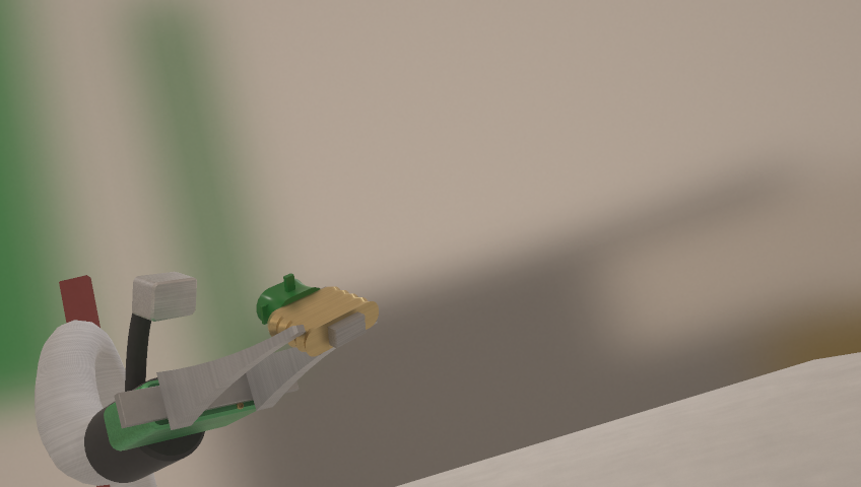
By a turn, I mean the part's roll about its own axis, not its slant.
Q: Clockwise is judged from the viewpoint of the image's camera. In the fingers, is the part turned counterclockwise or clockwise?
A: Counterclockwise
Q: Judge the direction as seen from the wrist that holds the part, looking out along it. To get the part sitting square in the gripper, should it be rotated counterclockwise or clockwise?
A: Counterclockwise
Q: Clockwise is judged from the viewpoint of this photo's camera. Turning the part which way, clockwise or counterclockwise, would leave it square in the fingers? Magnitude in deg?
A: 17° clockwise
